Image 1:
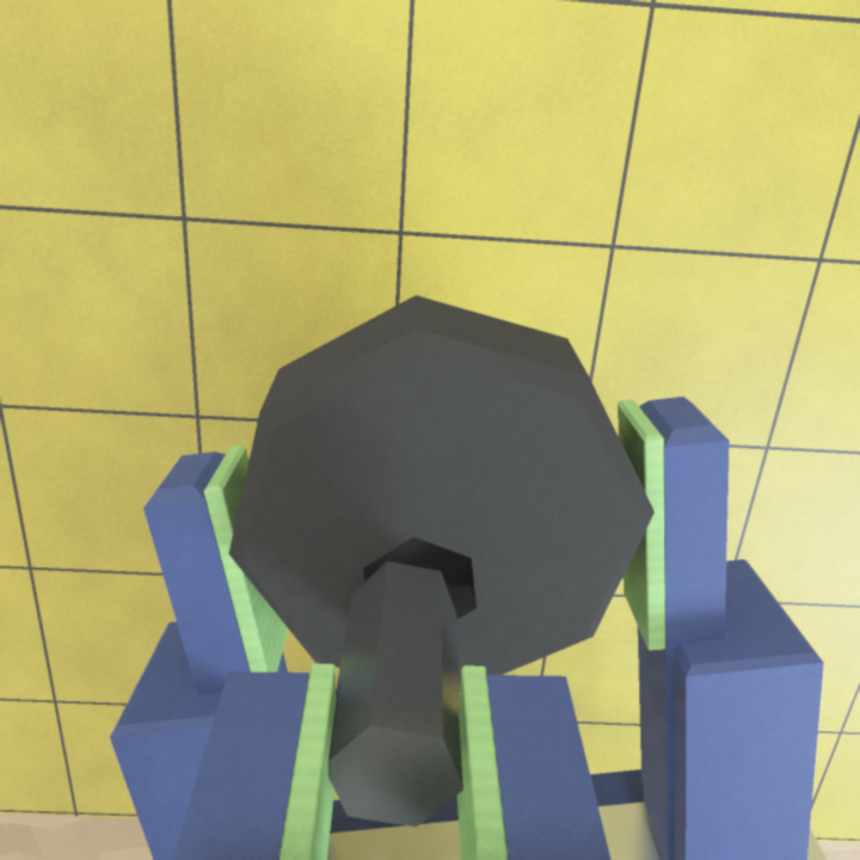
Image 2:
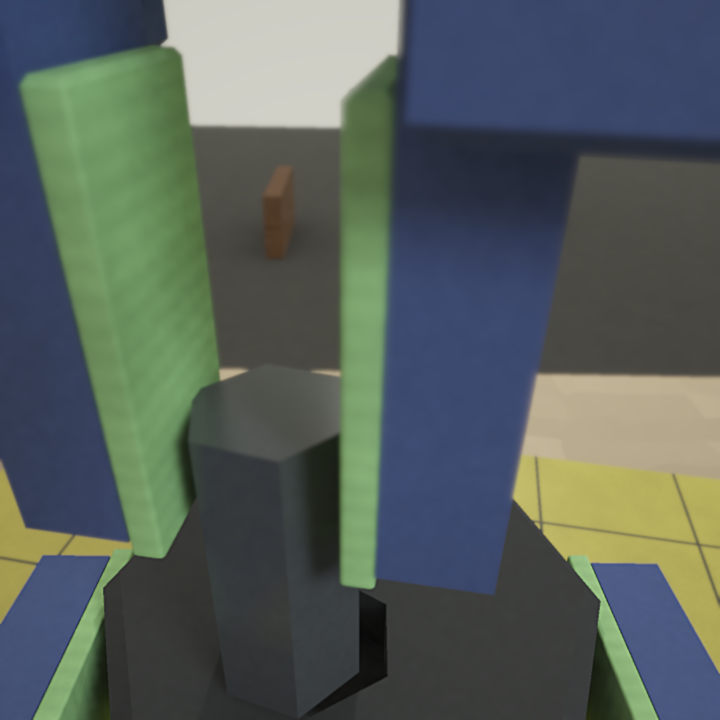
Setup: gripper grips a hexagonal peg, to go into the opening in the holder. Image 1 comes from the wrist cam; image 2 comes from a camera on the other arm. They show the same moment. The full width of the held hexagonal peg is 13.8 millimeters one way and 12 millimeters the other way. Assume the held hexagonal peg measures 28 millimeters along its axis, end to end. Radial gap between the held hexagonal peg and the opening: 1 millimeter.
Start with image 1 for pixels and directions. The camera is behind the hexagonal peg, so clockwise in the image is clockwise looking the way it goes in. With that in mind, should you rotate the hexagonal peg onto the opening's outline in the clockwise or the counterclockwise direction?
Rotate it in the clockwise direction.
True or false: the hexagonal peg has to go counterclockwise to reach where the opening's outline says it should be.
False.
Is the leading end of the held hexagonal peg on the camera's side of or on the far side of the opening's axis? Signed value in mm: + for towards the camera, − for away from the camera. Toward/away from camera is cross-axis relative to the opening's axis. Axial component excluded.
-2
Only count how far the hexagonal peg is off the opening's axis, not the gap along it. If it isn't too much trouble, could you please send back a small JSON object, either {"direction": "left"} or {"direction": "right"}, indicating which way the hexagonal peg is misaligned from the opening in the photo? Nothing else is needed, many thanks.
{"direction": "left"}
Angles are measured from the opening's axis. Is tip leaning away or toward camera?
away
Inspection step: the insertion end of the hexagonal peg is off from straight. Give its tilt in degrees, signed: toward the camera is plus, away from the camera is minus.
-3°
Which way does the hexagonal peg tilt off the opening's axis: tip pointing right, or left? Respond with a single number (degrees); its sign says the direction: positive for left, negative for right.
-1
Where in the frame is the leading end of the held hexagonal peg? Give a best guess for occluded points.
(404, 604)
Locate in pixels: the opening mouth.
(420, 588)
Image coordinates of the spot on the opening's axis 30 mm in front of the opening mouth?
(422, 788)
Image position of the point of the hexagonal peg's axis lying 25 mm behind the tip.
(395, 756)
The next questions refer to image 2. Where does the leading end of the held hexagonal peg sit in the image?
(290, 650)
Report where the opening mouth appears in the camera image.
(316, 636)
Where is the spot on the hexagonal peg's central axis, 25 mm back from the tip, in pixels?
(274, 435)
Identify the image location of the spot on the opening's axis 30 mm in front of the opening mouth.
(309, 381)
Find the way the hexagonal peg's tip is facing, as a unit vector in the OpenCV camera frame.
[0.00, 0.88, 0.47]
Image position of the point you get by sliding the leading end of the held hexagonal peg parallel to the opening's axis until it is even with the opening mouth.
(291, 653)
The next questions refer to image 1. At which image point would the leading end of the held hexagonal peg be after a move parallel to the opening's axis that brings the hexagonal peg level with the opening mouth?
(404, 602)
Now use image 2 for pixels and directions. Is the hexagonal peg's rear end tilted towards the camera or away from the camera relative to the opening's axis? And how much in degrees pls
away, 3°
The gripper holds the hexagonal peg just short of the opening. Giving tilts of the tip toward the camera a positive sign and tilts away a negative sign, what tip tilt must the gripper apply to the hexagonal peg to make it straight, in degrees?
-3°
